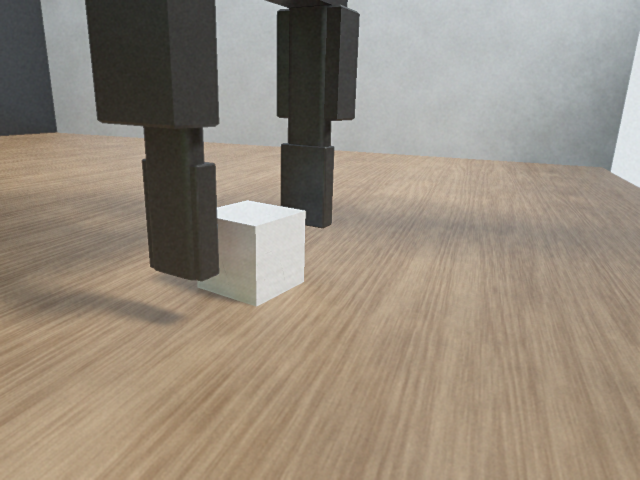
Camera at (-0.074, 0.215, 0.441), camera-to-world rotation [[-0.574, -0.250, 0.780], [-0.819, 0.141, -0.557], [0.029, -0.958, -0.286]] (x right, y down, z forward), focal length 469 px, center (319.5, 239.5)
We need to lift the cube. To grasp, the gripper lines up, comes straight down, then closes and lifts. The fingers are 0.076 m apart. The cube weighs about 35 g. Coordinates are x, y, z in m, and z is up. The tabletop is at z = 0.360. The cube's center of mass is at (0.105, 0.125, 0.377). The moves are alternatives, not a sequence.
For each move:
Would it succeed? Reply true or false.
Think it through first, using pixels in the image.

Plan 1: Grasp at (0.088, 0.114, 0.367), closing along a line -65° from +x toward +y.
Open fingertips: (235, 307) and (334, 254)
Their height above the table: 0.007 m
Way in: clear.
The fingers overlap it by 0.026 m from their tips.
Width at the pads: 0.033 m
Once gripped, the pads press on it head-on.
Weight: about 35 g
Center of mass: (251, 249), 0.015 m horizontally from the middle of where it's gripped
The pads can hold that.
Answer: true

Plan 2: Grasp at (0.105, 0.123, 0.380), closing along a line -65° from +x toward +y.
Open fingertips: (194, 266) and (300, 224)
Their height above the table: 0.020 m
Way in: clear.
The fingers overlap it by 0.014 m from their tips.
Width at the pads: 0.034 m
Once gripped, the pads press on it head-on.
Weight: about 35 g
Center of mass: (251, 249), 0.001 m horizontally from the middle of where it's gripped
The pads can hold that.
Answer: true

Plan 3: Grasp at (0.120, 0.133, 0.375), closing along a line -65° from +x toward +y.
Open fingertips: (154, 270) and (268, 228)
Their height above the table: 0.015 m
Way in: clear.
The fingers overlap it by 0.018 m from their tips.
Width at the pads: 0.033 m
Once gripped, the pads press on it head-on.
Weight: about 35 g
Center of mass: (251, 249), 0.014 m horizontally from the middle of where it's gripped
The pads can hold that.
Answer: true
